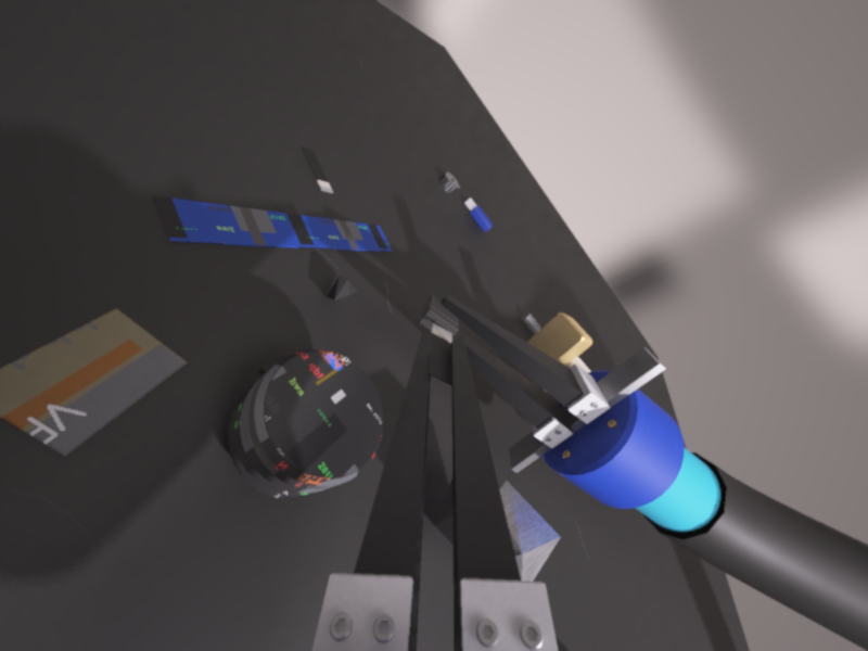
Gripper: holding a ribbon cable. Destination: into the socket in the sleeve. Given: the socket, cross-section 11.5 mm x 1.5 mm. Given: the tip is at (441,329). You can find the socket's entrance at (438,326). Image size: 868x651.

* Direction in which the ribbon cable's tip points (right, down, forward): [0.04, -0.42, 0.90]
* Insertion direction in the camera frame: [0.06, -0.47, 0.88]
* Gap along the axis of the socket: 8.0 mm
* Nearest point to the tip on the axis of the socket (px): (437,333)
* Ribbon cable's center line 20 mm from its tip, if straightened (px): (440,350)
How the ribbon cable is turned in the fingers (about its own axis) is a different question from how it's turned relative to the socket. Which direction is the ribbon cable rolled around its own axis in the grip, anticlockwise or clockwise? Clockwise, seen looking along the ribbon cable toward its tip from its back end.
Clockwise
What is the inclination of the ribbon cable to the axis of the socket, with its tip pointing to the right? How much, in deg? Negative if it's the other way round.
-1
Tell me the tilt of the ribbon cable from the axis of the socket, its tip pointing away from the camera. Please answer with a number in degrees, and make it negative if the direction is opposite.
3
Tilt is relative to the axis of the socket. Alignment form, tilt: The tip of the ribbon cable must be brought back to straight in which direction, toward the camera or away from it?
The tip must be brought back 3° toward the camera.
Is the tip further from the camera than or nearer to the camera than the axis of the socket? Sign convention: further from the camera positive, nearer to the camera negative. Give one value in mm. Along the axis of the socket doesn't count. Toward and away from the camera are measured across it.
-3.0
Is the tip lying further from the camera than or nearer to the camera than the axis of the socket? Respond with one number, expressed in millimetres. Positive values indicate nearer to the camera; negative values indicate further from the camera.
3.0
